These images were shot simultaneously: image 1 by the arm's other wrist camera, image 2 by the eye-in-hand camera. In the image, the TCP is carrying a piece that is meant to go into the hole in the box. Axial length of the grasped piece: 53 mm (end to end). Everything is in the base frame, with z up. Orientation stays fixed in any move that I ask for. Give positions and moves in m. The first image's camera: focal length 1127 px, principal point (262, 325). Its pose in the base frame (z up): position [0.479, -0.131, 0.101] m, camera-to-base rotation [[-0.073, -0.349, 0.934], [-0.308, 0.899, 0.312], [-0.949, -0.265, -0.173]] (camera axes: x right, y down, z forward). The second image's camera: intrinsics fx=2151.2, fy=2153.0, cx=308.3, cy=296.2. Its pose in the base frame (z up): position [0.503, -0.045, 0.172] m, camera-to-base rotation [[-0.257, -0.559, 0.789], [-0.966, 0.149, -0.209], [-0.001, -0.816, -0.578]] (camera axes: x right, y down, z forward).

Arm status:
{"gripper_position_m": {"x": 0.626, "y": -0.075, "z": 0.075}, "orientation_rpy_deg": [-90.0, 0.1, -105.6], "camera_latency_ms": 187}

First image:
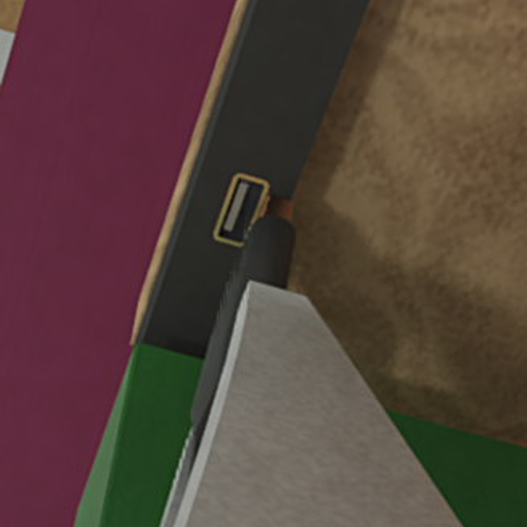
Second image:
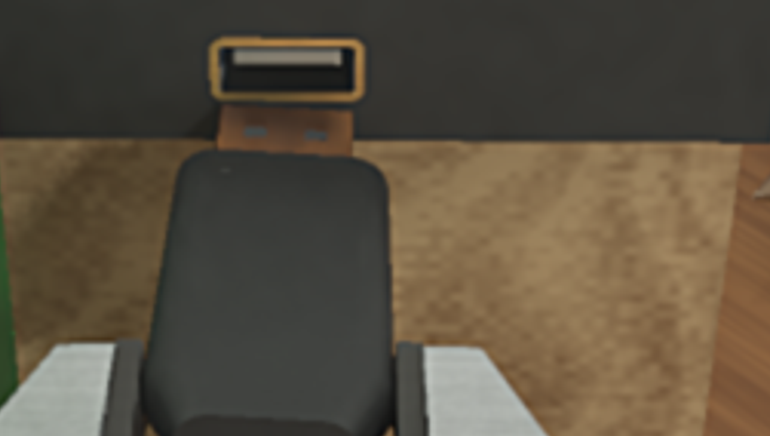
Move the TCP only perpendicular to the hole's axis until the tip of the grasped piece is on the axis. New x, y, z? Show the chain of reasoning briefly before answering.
Now at {"x": 0.626, "y": -0.075, "z": 0.075}
Move by {"x": 0.000, "y": 0.000, "z": 0.005}
x: 0.626 + 0.000 = 0.626
y: -0.075 + 0.000 = -0.075
z: 0.075 + 0.005 = 0.080
Final answer: {"x": 0.626, "y": -0.075, "z": 0.080}
